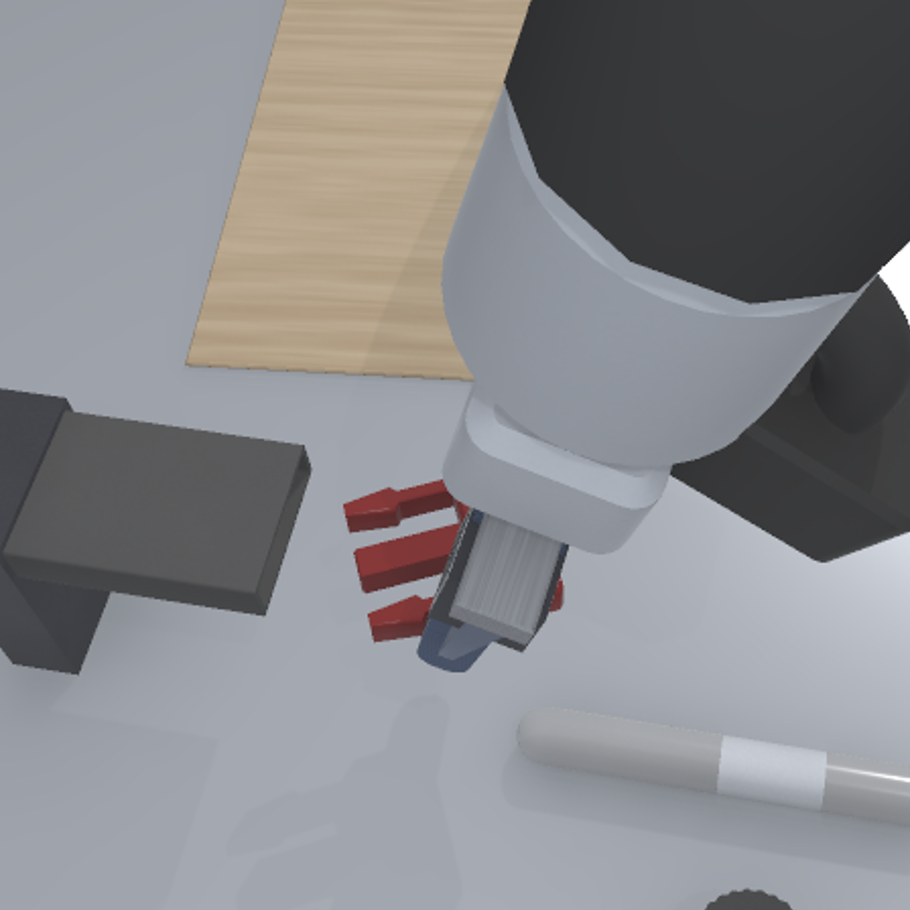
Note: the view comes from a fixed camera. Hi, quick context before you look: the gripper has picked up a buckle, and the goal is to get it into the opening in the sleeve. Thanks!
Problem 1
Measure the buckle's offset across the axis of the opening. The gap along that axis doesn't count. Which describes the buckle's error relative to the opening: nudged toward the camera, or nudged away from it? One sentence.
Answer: It's nudged toward the camera.
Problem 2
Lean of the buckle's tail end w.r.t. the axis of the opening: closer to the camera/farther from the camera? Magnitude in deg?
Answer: 13° farther
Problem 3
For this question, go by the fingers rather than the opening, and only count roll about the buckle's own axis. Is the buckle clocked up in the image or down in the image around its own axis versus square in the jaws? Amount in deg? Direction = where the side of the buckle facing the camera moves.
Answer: 1° up
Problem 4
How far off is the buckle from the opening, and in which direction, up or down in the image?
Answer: 6.1 mm down
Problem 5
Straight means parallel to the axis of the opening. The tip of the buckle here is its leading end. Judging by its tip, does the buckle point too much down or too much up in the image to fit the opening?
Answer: down
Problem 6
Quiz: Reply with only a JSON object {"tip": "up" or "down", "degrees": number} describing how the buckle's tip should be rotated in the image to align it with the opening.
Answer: {"tip": "up", "degrees": 23}
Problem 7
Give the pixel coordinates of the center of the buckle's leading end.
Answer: (358, 572)
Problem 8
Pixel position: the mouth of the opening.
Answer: (284, 529)
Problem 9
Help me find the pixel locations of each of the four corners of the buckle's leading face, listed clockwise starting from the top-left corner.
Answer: (342, 503), (346, 521), (374, 643), (370, 627)
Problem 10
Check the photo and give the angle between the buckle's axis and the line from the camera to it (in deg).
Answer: 90
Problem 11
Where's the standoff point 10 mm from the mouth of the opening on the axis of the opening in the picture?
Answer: (332, 536)
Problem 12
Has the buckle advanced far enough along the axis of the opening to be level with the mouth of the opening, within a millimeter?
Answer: no
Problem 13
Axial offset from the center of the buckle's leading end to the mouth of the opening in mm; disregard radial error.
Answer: 17.2 mm
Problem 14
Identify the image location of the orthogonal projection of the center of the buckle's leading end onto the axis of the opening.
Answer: (367, 541)
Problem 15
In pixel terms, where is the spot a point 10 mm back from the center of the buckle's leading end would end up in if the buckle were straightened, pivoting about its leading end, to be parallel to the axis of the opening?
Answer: (407, 579)
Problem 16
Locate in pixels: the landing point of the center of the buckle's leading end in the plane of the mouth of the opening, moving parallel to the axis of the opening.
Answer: (274, 559)
